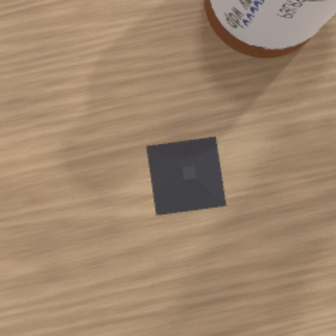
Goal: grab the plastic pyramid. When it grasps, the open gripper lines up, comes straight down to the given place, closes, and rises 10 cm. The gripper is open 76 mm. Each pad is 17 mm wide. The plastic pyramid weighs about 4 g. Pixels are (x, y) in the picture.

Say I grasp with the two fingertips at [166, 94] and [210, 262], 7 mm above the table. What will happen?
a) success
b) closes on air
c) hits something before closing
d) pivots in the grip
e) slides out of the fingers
e
